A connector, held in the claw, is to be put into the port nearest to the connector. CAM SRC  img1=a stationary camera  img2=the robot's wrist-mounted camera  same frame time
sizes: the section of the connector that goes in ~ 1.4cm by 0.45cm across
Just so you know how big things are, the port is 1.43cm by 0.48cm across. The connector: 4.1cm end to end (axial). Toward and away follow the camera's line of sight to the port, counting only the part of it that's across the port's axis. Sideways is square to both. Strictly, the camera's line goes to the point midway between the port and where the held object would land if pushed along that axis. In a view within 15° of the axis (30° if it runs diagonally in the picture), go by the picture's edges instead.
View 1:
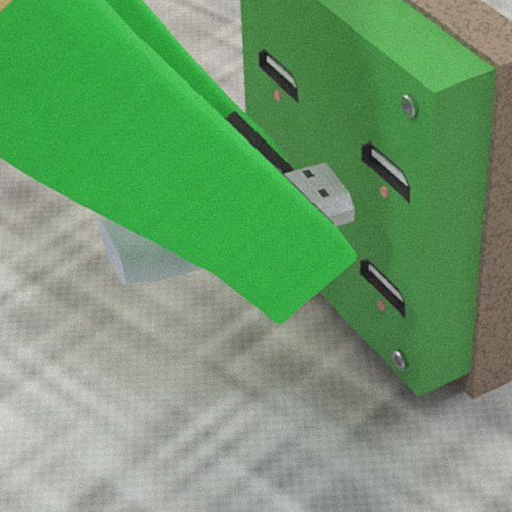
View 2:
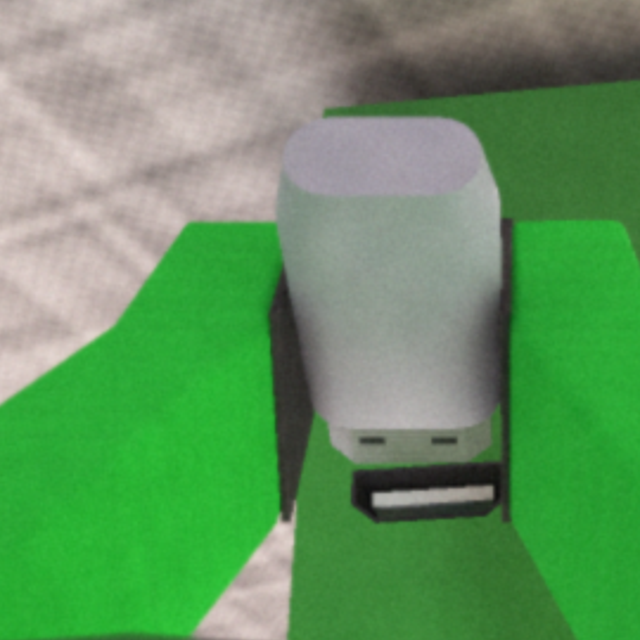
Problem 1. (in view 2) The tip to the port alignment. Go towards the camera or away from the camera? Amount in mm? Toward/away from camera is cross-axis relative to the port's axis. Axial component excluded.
0 mm
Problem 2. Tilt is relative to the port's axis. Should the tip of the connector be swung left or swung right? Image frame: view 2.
It should be swung right.
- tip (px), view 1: [338, 187]
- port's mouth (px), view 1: [385, 168]
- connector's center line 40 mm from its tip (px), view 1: [120, 250]
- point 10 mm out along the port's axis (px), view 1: [338, 187]
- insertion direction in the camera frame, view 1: [0.86, -0.34, 0.39]
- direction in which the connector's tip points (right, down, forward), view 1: [0.92, -0.27, 0.29]
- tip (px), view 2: [411, 441]
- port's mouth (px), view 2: [431, 492]
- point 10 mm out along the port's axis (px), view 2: [411, 441]
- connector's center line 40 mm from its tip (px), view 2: [383, 167]
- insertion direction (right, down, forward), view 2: [0.14, 0.52, 0.84]
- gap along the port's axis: 10 mm
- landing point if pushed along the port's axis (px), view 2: [431, 492]
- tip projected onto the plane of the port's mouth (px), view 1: [385, 168]
